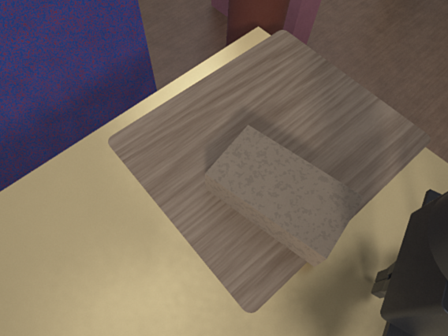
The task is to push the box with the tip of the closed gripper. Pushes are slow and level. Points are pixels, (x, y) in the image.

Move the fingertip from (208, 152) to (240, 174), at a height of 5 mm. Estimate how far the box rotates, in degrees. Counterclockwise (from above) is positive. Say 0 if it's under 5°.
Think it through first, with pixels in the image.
In the image, it goes mostly right.
The center of mass is at (279, 192). Projected to the push's height, it's at (277, 197).
The push's line passes through the center of mass.
Pushing right, through the center of mass, slides it with almost no turn.
Answer: 0
